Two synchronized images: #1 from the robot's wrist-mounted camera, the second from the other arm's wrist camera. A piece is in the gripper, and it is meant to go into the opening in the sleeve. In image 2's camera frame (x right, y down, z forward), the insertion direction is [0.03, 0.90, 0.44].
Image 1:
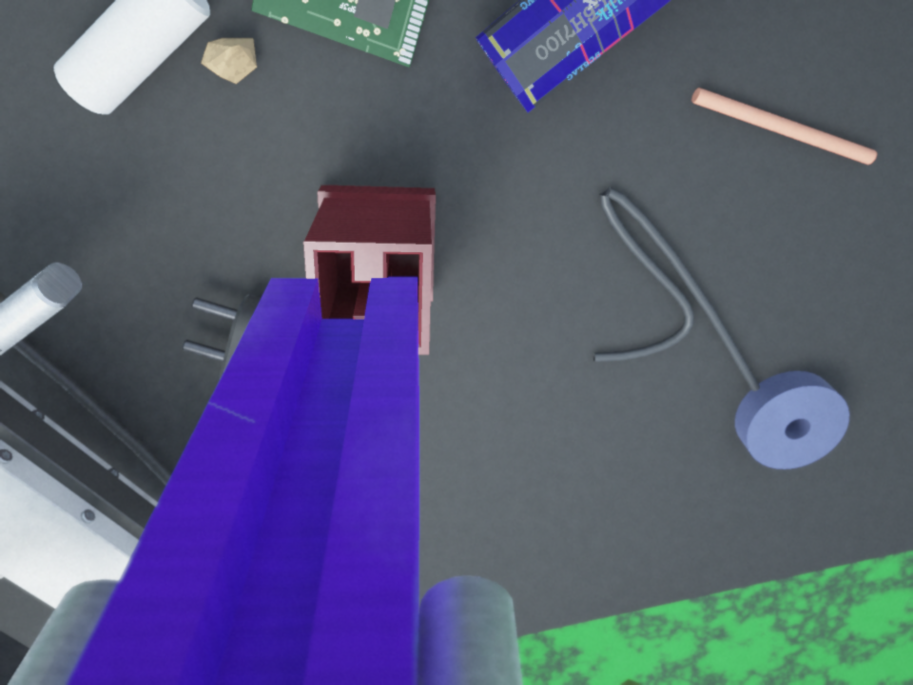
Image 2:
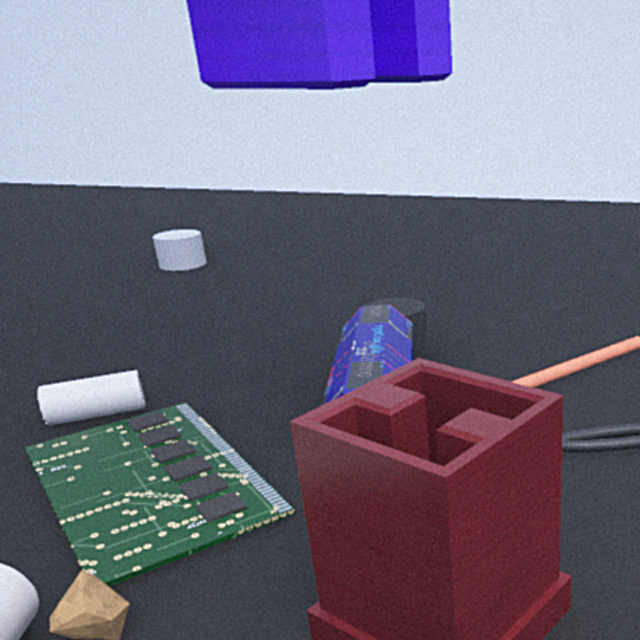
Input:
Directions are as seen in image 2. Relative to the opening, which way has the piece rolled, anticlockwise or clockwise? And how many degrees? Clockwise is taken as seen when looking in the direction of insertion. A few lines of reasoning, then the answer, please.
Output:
Across its tip, its midline runs from [275, 84] to [392, 85]
Matched to the opening, that would run from [277, 84] to [391, 85]
So it's rolled about 2° anticlockwise
Answer: anticlockwise, 2 deg

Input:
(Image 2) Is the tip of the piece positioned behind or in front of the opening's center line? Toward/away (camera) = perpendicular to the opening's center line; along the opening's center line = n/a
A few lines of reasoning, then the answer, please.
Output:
Image 2: tip at [331, 84], opening at [430, 408]
Image 1: tip at [349, 339], opening at [369, 300]
Let g be the gap along the axis, d the offset away from image 2's camera, and s the offset to the right in image 2
s ≈ -12.5 mm
In image 2 it looks 56.0 mm out along the axis: 0.9 g + 0.43 d + 0.02 s = 56.0
In image 1 it looks 8.9 mm out along the axis: 0.43 g - 0.72 d + 0.54 s = 8.9
Solving: g = 56.7 mm, d = 12.1 mm
Answer: behind

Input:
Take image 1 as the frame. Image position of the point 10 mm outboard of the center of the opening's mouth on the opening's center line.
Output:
[367, 315]

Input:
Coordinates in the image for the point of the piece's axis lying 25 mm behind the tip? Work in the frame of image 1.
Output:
[337, 403]

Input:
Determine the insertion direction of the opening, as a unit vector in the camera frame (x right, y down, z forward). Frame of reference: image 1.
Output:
[-0.05, -0.48, 0.88]

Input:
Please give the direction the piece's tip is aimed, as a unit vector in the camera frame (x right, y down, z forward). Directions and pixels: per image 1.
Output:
[-0.05, -0.48, 0.88]

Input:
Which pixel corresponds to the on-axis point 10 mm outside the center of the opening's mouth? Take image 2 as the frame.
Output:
[426, 359]

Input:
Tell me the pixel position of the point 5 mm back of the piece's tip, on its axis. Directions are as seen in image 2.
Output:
[327, 52]

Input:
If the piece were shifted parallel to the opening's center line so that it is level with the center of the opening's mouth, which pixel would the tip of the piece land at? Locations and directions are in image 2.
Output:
[364, 388]

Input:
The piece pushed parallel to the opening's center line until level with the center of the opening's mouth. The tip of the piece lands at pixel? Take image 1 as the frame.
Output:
[368, 247]
